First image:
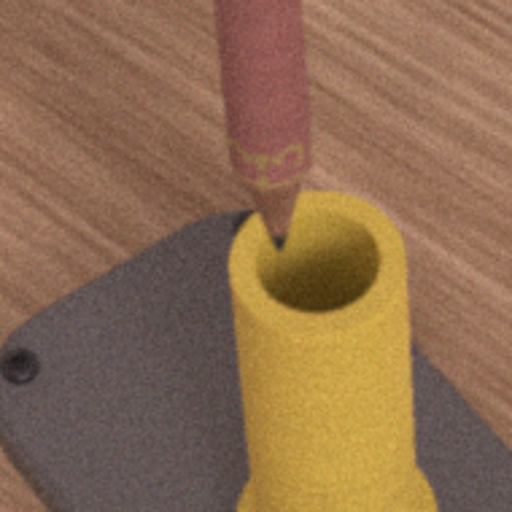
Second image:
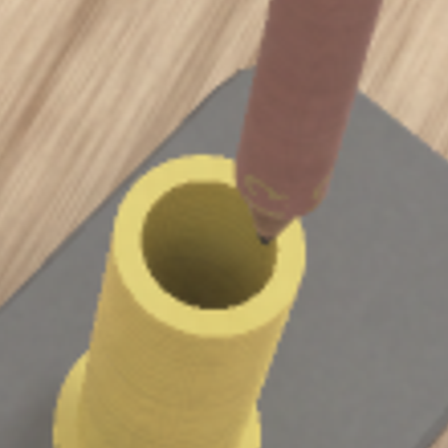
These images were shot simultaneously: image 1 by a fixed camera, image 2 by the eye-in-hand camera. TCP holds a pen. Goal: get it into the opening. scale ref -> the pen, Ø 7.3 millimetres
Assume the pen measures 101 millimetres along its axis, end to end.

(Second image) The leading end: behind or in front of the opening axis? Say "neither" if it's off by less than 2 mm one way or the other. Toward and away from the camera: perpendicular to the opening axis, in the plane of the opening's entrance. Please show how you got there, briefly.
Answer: The second image: leading end at x=264, y=241, opening at x=209, y=244
The first image: leading end at x=279, y=248, opening at x=317, y=261
Let g be the gap along the axis, d the offset away from the second image's camera, and s the offset to the right in the second image
s ≈ 4.2 mm
In the second image it looks 1.5 mm out along the axis: 0.41 g + 0.91 d - 0.02 s = 1.5
In the first image it looks 1.4 mm out along the axis: 0.58 g - 0.45 d - 0.67 s = 1.4
Solving: g = 6.4 mm, d = -1.1 mm
Answer: neither

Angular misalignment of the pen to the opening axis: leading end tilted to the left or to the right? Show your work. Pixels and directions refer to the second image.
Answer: Leading end at x=264, y=241
30 mm back along its center line: x=307, y=73
If it were straight, that would be at x=320, y=69
The difference has a component of 11.8 px to the left
At about 14.37 px/mm, that's 11.8 / 14.37 = 0.8 mm
Its top leans asin(0.8 / 30) = 2° that way, so its leading end points to the right
Answer: Right

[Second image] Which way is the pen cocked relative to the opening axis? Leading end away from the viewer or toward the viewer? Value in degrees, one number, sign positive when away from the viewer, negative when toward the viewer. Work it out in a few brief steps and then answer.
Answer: If it were straight, the pen would be seen about 25° from end-on
It's seen about 24° from end-on
Its top leans 25 - 24 = 1° toward the viewer, so its leading end points away from the viewer
Answer: 1

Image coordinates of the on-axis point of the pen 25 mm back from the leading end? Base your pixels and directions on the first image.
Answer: x=263, y=65

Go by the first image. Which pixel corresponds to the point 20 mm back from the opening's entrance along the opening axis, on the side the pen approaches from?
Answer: x=307, y=126

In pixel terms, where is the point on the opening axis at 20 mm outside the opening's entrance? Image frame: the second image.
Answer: x=239, y=138

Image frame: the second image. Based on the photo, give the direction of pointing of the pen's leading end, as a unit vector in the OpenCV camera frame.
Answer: [0.00, 0.58, 0.81]

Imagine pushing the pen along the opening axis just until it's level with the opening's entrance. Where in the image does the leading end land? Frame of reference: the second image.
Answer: x=254, y=272

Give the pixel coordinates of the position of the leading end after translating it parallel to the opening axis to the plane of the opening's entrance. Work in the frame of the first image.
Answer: x=283, y=290

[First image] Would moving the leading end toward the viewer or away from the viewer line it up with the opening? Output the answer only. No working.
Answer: Away

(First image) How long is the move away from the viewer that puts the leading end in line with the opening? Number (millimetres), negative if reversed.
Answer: 2.8
